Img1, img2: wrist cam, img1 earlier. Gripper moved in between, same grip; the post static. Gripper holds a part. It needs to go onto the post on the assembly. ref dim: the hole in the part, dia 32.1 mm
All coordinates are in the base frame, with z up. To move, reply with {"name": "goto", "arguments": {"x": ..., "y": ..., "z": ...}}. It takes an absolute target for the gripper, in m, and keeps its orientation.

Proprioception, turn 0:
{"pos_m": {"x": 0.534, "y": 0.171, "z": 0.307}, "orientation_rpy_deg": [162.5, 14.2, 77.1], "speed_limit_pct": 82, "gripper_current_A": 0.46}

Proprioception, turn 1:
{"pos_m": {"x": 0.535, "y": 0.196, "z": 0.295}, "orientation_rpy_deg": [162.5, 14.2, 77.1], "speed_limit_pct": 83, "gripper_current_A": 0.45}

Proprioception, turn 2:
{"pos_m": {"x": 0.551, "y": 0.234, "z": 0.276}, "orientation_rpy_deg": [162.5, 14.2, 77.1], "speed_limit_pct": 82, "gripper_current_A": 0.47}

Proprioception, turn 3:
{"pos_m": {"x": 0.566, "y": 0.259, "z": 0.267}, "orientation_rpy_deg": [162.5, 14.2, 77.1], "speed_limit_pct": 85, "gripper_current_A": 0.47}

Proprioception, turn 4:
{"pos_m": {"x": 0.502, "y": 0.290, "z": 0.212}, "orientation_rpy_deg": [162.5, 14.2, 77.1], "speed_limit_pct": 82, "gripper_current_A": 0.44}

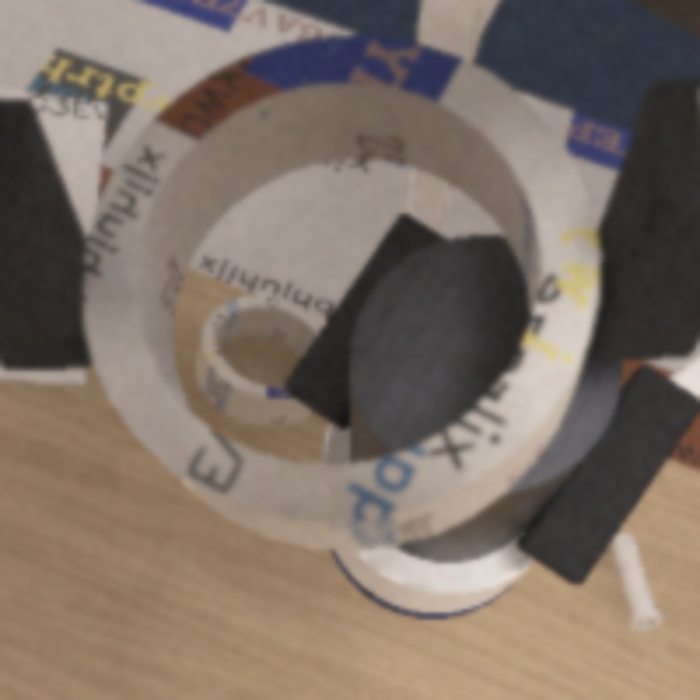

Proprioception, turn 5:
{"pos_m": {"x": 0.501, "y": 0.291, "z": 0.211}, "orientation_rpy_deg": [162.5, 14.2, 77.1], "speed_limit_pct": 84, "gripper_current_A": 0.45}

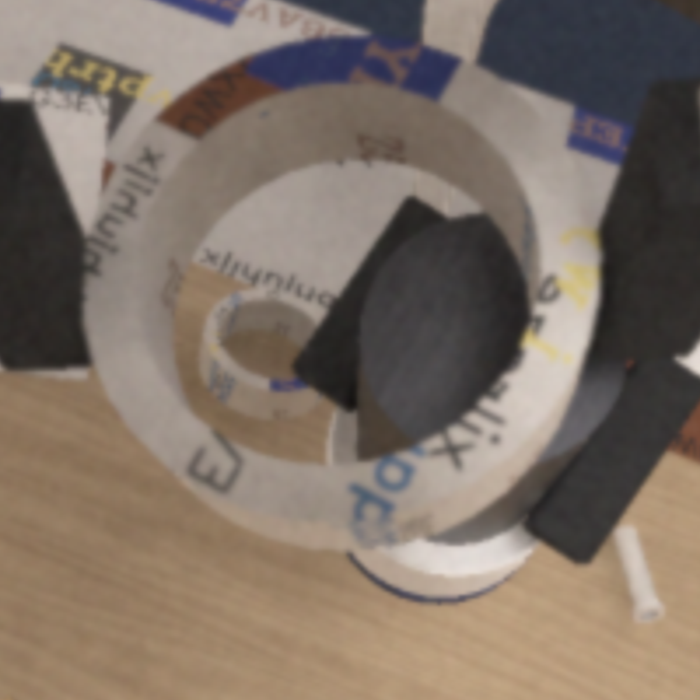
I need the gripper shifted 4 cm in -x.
{"name": "goto", "arguments": {"x": 0.461, "y": 0.291, "z": 0.211}}
